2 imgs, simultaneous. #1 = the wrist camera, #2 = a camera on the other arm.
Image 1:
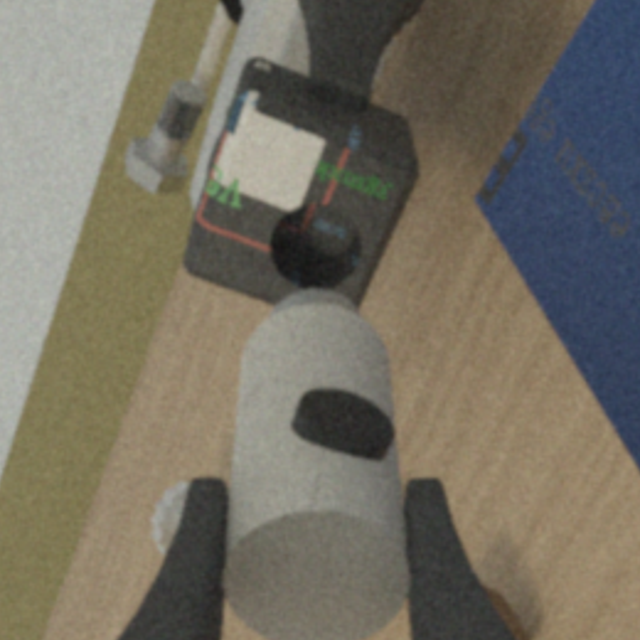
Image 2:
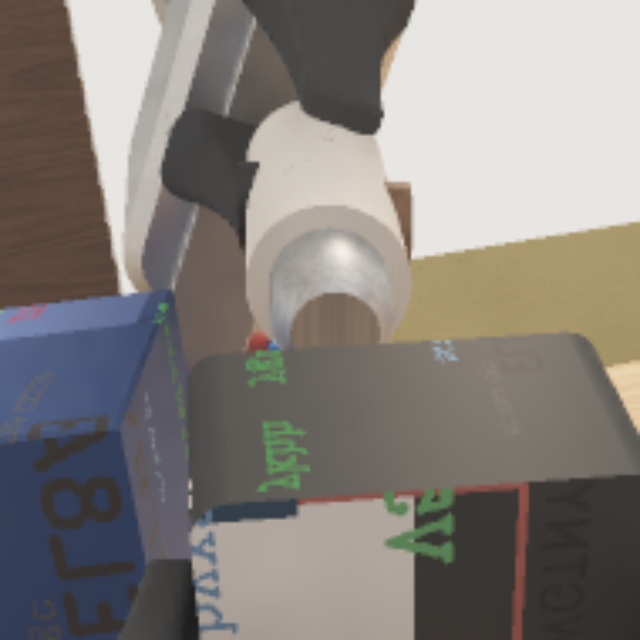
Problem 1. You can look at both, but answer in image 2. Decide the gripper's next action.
Move the grasped piece 4 mm right and 3 mm to the far side. Then slide it straight in.
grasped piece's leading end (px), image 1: (315,321)
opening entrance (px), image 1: (315,248)
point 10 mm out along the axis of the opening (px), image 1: (315,272)
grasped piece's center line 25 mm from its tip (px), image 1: (315,422)
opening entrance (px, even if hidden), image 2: (427,538)
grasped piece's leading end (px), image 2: (335,334)
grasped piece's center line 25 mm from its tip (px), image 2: (324,246)
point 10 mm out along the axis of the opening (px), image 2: (412,479)
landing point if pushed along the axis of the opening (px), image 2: (374,524)
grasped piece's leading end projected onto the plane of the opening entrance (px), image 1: (315,219)
